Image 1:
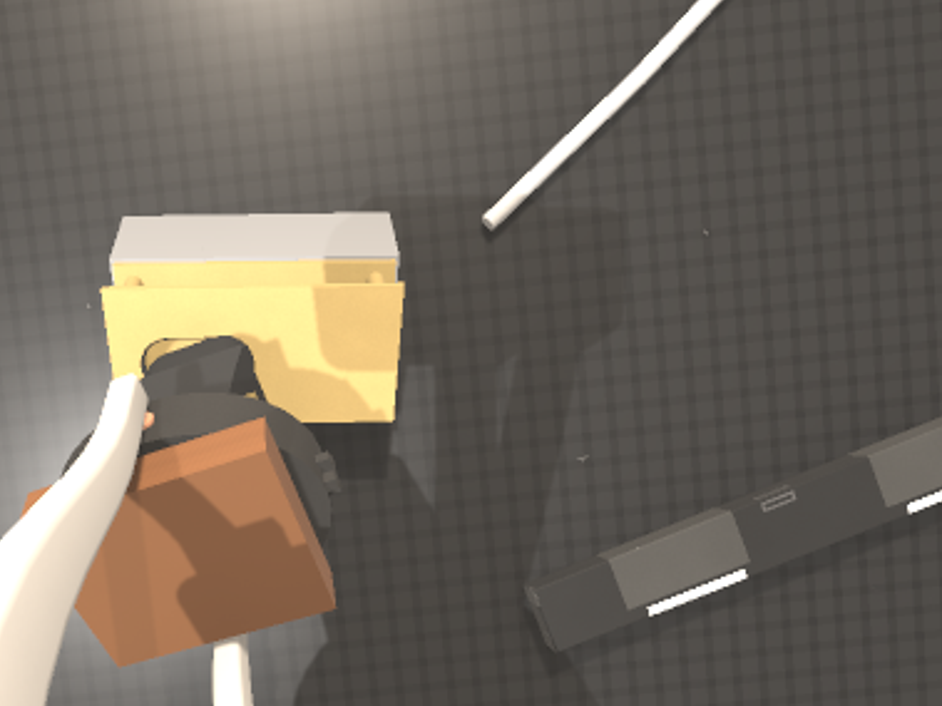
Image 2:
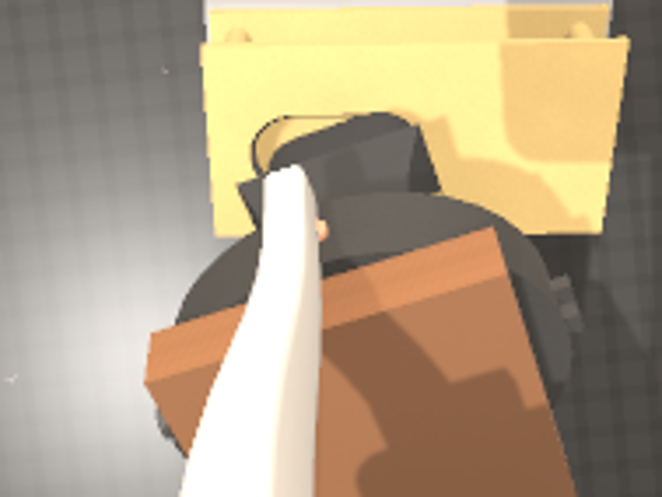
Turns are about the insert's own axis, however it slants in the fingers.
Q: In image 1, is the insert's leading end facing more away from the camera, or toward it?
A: Away
